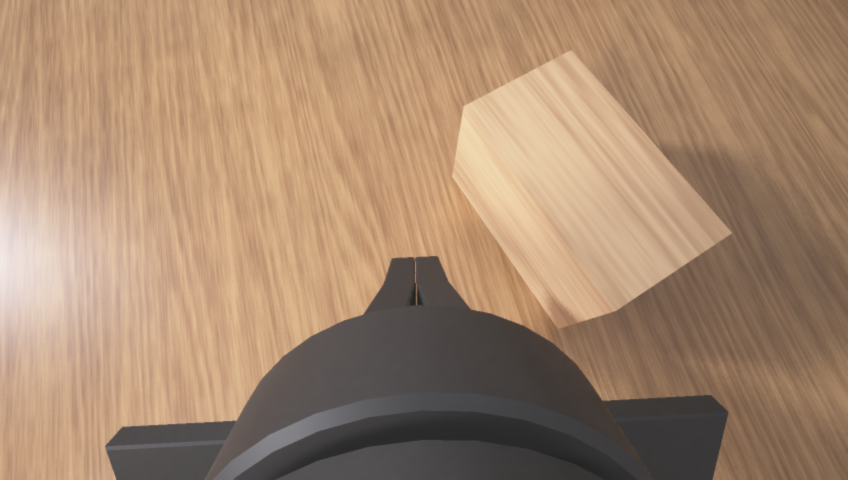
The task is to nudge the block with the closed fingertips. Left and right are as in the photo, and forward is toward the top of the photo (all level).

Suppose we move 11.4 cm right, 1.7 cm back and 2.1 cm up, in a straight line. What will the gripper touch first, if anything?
The block

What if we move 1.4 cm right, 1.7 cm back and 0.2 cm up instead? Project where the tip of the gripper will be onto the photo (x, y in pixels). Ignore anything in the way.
[451, 319]

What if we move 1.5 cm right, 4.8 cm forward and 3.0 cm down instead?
[445, 199]

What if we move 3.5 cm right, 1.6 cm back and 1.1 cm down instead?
[496, 319]

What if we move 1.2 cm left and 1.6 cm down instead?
[390, 284]
